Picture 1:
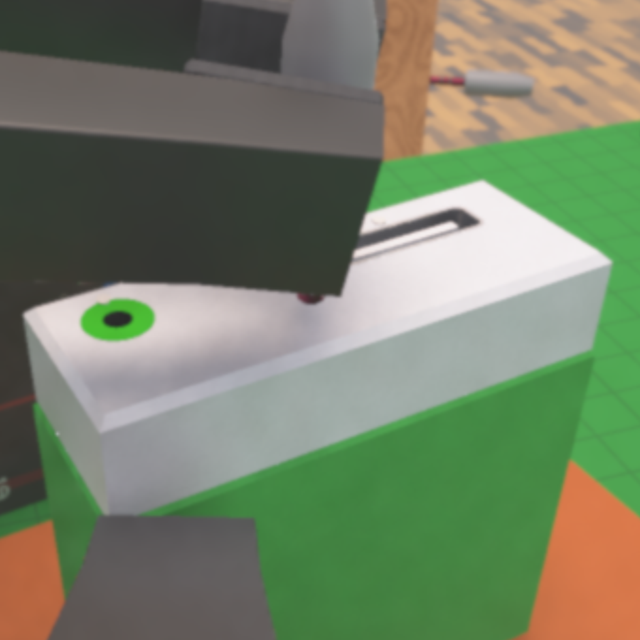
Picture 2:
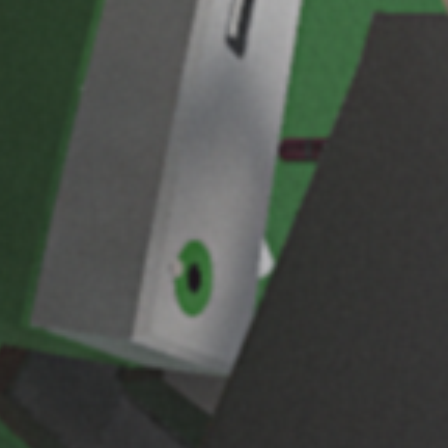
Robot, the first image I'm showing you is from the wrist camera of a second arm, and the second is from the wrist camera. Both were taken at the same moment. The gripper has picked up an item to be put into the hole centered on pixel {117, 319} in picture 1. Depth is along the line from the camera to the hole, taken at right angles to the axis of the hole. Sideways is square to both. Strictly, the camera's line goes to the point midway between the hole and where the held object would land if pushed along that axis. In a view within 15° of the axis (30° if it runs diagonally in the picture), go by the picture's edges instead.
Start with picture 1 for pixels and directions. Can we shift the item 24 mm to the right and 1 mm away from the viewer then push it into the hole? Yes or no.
No. That move goes the wrong way. Move the item 24 mm to the left and 1 mm away from the viewer. Then slide it straight in.
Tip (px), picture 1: [310, 299]
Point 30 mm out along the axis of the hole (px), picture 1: [96, 92]
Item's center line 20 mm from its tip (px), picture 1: [322, 149]
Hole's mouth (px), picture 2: [194, 278]
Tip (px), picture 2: [280, 150]
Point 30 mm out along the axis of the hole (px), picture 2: [439, 291]
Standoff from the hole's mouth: 3 mm
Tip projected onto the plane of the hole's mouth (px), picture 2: [260, 150]
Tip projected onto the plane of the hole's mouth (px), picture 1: [309, 320]
